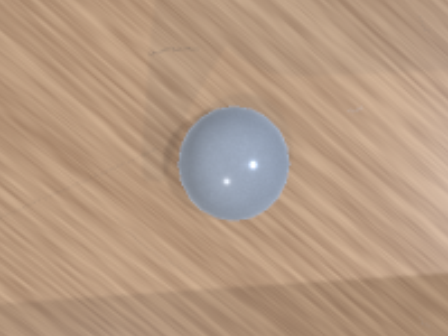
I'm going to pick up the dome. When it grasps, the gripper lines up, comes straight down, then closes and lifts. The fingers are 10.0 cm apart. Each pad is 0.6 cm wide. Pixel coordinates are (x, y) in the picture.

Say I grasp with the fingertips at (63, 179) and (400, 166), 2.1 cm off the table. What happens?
The fingers miss it, and close on air.
